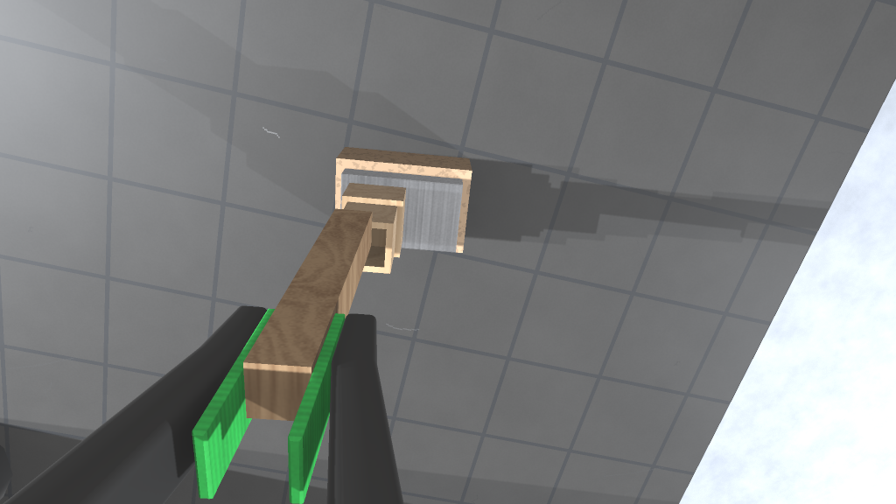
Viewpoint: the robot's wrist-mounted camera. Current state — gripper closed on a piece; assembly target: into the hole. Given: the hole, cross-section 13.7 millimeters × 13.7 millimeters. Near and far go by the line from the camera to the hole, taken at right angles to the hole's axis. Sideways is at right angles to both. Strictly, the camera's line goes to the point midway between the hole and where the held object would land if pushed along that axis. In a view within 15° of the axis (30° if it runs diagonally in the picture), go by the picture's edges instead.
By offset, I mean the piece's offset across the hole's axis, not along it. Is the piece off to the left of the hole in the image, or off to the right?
It's off to the left.
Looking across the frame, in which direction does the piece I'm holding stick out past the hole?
To the left.
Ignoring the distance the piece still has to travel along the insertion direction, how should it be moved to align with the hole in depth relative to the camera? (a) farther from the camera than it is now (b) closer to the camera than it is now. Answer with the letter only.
a
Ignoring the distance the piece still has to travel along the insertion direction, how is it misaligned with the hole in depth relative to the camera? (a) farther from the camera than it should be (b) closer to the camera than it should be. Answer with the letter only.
b
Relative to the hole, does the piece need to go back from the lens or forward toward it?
Back from the lens, 5 mm.
